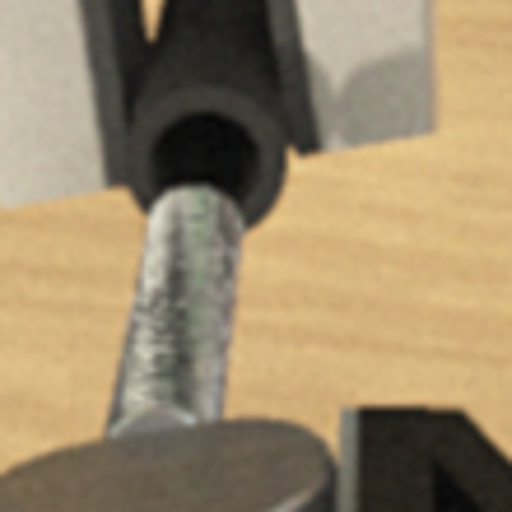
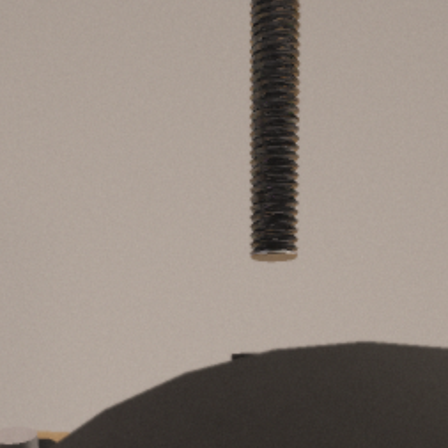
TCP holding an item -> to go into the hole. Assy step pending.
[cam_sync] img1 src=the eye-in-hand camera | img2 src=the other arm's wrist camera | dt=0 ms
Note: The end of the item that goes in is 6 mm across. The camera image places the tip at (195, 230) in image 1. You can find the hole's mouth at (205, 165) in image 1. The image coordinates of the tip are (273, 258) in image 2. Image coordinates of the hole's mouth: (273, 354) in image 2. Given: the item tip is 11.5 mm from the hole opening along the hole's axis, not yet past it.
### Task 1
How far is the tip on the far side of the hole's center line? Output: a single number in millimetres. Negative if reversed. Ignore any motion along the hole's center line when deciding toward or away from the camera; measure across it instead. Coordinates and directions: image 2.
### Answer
0.0
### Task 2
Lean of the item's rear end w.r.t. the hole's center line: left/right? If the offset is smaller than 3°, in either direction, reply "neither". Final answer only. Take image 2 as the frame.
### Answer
neither
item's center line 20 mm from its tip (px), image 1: (174, 366)
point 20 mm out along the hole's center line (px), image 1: (187, 284)
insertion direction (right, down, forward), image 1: [0.00, -0.18, 0.98]
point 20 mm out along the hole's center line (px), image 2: (274, 185)
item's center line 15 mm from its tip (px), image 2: (274, 129)
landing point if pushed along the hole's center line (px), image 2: (273, 354)
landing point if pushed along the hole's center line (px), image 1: (205, 165)
